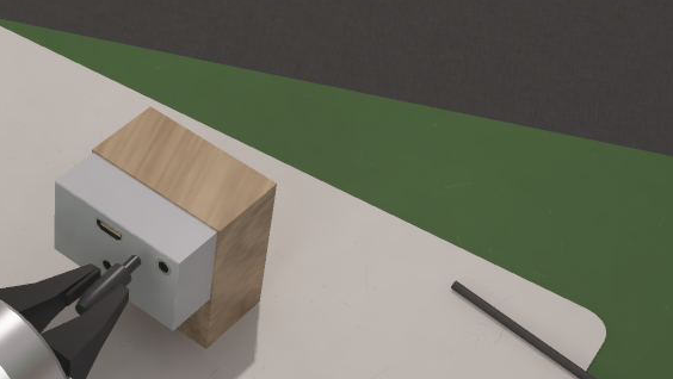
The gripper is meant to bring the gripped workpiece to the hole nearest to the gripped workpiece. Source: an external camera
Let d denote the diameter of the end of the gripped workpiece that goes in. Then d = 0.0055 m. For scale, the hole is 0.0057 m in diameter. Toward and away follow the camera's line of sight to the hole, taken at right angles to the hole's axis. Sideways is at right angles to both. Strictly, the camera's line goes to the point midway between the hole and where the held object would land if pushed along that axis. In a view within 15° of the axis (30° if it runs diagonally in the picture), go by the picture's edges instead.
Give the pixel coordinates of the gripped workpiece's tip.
(137, 259)
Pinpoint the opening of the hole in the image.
(163, 267)
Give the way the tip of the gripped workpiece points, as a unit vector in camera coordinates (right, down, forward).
[0.62, -0.51, 0.59]
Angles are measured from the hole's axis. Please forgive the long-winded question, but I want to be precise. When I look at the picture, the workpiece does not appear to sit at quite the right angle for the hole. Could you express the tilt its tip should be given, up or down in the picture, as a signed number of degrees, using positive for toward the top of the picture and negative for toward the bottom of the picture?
-3.3°
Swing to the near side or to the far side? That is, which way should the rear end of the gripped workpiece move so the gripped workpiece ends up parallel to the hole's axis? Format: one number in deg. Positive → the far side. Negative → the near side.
2.0
